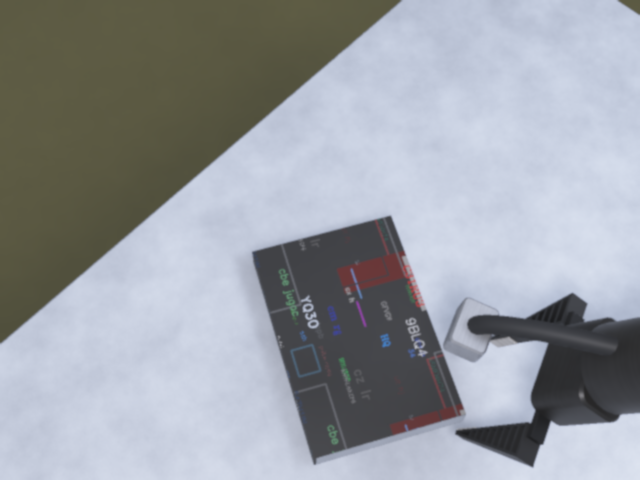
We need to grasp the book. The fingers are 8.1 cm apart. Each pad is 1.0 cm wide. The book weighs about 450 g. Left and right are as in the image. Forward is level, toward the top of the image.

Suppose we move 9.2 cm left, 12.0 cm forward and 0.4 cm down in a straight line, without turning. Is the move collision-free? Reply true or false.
true
